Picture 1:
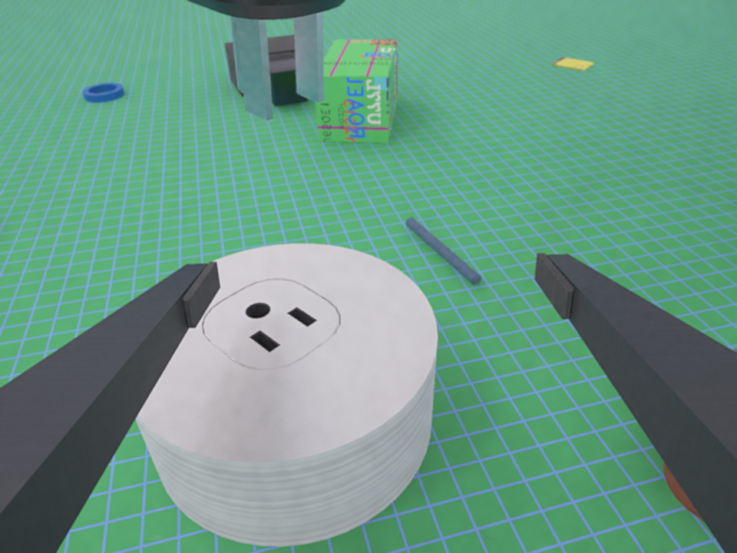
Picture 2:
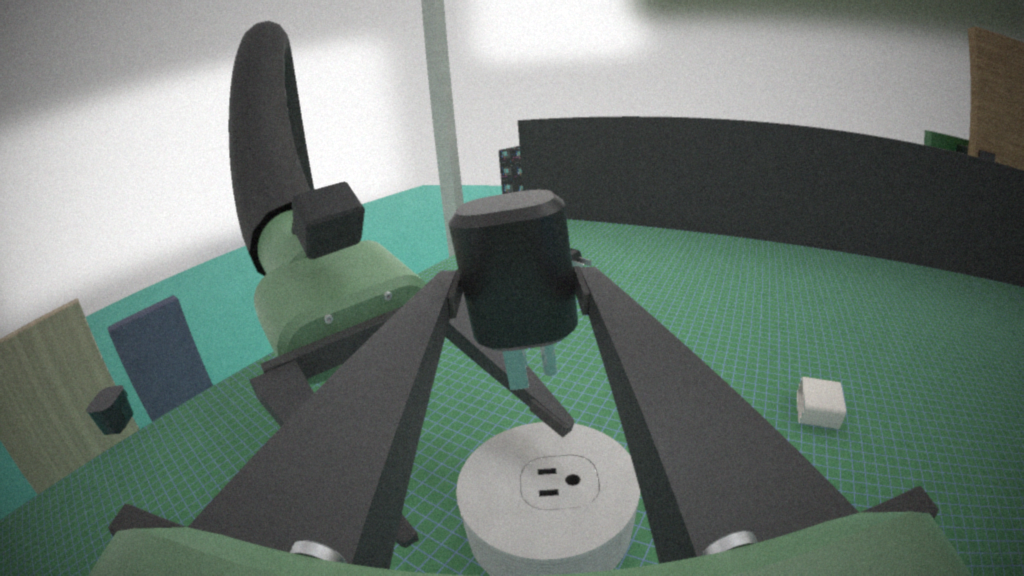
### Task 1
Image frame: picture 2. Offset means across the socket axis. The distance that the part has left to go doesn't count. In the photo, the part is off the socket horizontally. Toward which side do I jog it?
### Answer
The right side

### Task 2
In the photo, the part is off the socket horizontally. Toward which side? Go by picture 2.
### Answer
The left side

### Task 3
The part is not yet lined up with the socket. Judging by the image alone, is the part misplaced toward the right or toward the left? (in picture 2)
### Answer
Toward the left

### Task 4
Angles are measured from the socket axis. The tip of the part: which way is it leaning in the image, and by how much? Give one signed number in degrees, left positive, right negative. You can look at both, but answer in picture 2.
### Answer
-4.6°

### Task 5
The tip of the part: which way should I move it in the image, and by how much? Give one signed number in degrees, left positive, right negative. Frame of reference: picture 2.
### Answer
4.6°

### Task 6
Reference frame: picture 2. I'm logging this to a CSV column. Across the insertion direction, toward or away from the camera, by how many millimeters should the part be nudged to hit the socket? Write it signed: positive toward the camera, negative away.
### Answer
-3
